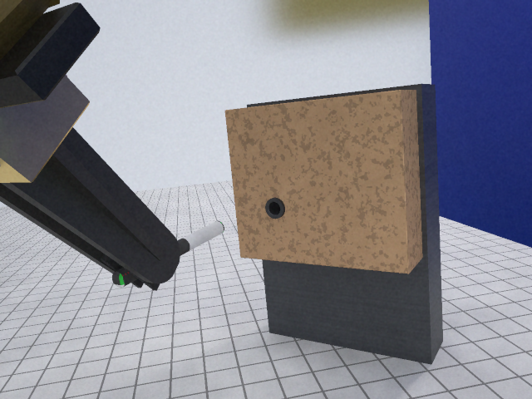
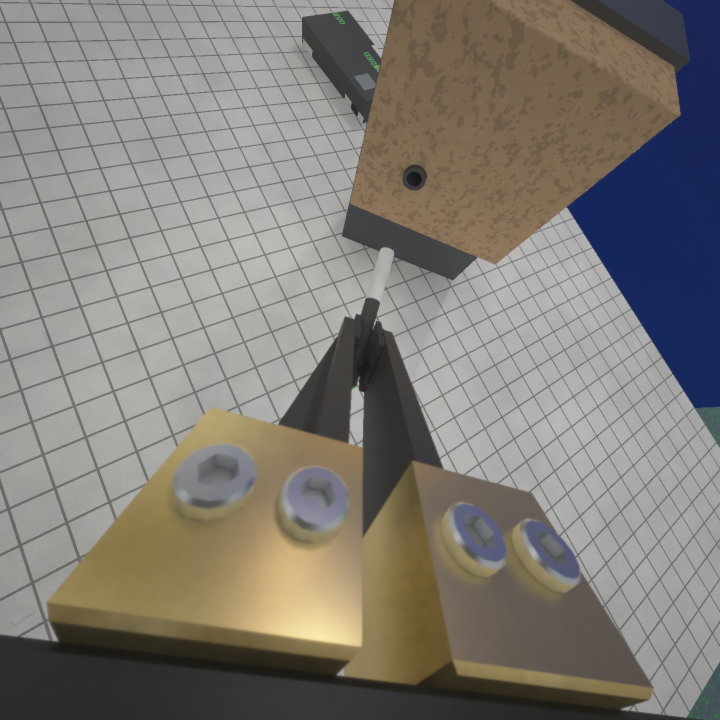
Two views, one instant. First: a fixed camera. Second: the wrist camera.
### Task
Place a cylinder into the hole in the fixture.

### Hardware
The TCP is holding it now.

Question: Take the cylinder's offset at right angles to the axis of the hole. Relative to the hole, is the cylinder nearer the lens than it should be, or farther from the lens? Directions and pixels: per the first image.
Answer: Farther
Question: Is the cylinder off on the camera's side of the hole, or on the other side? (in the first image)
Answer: the other side
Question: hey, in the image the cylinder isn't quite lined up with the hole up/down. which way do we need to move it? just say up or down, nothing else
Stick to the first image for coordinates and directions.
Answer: down
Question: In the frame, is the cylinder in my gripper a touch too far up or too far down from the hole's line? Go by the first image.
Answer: up
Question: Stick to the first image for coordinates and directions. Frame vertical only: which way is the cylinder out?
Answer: Toward the top
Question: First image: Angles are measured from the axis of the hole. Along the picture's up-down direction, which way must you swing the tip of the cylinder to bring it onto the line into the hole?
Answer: Downward
